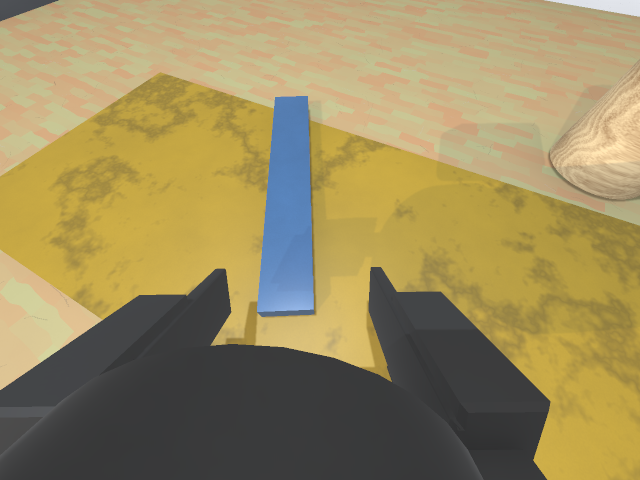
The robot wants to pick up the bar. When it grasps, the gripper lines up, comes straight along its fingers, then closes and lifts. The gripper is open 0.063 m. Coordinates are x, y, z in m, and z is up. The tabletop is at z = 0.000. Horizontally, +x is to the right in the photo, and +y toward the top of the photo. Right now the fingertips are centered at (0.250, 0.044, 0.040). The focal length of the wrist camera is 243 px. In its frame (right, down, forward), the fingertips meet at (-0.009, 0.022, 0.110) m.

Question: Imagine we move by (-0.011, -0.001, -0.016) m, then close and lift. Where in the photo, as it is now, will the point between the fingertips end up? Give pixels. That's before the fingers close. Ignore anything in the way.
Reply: (279, 302)

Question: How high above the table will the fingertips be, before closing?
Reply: 0.024 m

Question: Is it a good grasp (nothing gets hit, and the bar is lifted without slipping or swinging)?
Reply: No

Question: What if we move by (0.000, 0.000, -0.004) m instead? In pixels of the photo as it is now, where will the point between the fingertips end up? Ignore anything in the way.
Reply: (299, 292)

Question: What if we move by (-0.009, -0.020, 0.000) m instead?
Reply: (276, 335)

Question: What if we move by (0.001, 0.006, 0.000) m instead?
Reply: (302, 276)

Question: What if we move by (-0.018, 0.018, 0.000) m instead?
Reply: (262, 254)

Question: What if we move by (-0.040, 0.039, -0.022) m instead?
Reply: (239, 237)

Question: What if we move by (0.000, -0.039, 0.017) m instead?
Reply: (289, 395)

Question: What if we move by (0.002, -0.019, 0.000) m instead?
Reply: (301, 334)
